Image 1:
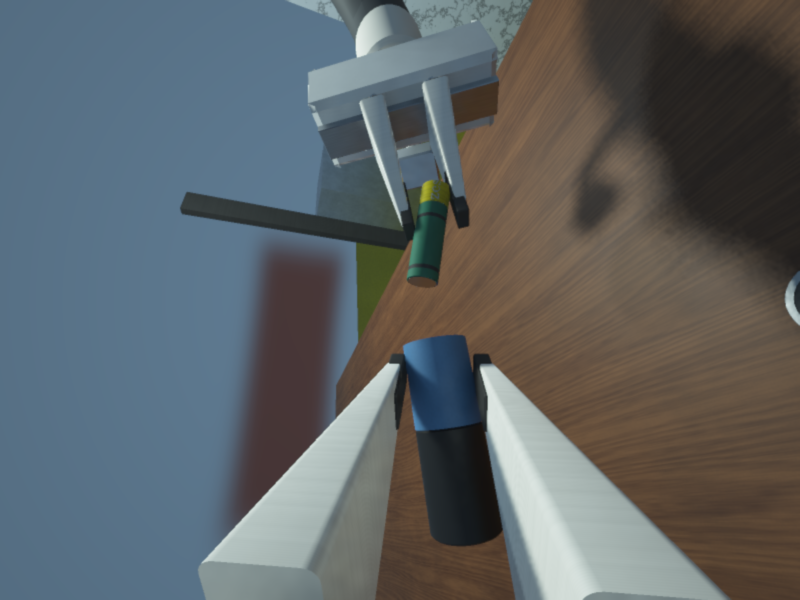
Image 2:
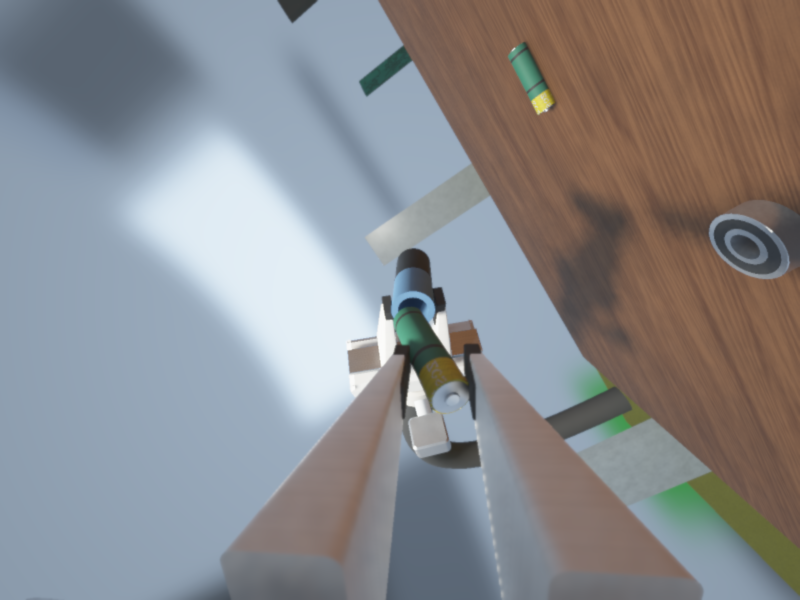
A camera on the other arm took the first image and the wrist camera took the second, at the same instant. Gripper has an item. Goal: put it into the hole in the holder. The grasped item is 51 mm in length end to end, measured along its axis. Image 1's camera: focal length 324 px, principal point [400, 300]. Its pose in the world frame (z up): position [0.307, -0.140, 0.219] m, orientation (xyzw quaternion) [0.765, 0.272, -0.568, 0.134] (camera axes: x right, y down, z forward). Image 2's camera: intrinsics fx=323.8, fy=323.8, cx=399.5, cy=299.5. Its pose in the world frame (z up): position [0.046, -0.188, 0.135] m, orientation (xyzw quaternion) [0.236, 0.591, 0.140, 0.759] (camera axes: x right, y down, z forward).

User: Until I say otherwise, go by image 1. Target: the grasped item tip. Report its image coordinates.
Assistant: [422, 282]
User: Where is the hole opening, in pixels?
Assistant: [434, 342]
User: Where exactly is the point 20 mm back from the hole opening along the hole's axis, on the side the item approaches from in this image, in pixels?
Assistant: [425, 293]
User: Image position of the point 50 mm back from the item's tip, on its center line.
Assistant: [436, 188]
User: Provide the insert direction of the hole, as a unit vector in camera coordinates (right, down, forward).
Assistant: [0.14, 0.94, -0.30]
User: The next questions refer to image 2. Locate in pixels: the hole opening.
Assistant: [413, 310]
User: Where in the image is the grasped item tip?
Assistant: [408, 320]
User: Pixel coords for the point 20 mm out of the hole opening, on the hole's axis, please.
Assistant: [412, 332]
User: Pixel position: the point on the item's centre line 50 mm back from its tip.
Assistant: [451, 397]
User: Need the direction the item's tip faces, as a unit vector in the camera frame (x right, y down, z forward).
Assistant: [-0.25, -0.43, 0.87]
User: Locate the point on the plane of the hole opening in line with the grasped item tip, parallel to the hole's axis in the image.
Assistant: [409, 288]
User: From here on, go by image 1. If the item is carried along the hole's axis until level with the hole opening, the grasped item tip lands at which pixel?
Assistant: [433, 347]
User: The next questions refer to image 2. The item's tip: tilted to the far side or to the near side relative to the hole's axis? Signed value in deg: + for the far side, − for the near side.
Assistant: +4.2
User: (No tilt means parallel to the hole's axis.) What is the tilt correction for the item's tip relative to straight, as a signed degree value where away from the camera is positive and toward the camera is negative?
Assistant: -4.2°
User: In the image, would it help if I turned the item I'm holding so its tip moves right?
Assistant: Yes
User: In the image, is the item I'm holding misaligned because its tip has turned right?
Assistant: No
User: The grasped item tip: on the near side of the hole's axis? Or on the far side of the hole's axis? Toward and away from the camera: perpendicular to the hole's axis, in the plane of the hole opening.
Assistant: Near side
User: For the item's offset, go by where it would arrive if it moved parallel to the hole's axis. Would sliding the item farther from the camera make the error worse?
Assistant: No
